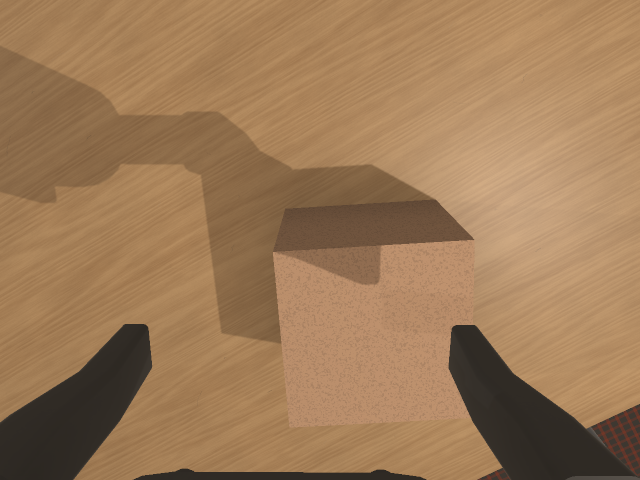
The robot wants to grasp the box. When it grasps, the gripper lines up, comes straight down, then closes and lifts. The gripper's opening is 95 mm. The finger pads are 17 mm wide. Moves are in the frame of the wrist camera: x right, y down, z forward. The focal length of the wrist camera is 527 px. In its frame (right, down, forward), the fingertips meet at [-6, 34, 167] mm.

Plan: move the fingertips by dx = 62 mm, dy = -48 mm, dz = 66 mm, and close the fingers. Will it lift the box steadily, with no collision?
No.

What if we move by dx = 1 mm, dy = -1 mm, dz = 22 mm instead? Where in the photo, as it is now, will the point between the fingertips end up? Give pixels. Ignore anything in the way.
[305, 333]

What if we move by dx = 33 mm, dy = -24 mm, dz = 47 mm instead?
[384, 266]
